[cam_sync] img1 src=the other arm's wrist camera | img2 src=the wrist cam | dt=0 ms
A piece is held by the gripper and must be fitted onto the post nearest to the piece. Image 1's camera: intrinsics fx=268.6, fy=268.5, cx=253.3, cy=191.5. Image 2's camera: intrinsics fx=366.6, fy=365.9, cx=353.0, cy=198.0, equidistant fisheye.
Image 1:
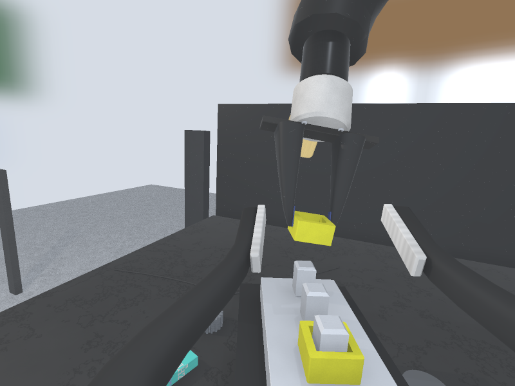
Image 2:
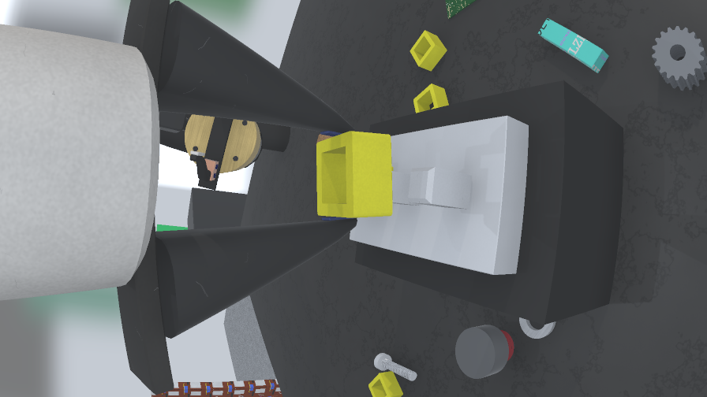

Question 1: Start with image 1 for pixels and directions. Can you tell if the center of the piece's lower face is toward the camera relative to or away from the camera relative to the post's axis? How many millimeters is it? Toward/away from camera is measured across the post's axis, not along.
0 mm
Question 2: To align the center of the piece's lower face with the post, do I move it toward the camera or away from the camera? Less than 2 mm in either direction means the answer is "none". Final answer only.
none
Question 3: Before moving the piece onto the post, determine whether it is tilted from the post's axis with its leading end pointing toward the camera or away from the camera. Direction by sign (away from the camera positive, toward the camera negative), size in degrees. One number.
-2
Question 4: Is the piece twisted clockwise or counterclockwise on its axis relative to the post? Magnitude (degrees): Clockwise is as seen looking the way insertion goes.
counterclockwise, 2°
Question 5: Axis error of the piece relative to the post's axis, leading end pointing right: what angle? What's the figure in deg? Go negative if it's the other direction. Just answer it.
-7
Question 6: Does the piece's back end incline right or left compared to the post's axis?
right
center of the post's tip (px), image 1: (305, 263)
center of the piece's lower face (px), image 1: (308, 236)
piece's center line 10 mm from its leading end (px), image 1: (310, 225)
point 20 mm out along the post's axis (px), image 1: (307, 242)
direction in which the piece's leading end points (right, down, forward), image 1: [-0.17, 0.97, 0.19]
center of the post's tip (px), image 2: (417, 184)
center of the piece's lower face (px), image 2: (370, 177)
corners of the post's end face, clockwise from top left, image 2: (410, 171), (428, 170), (425, 198), (408, 197)
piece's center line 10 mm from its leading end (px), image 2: (348, 176)
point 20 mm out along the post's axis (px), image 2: (381, 178)
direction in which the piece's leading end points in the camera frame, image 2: [0.87, -0.02, 0.50]
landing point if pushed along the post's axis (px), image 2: (417, 185)
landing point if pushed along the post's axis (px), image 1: (305, 263)
